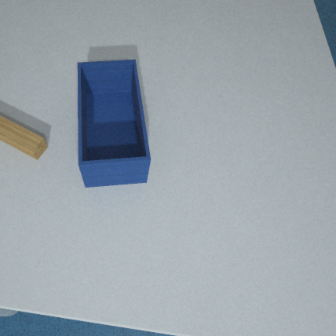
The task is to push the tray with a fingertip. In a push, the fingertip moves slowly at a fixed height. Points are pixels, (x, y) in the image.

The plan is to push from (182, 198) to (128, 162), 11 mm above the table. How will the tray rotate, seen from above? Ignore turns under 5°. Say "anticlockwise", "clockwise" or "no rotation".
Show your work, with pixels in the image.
In the image, it goes mostly left.
The center of mass is at (111, 124). Projected to the push's height, it's at (111, 129).
The push's line passes below the center of mass.
Pushing left, below the center of mass, turns it clockwise.
Answer: clockwise
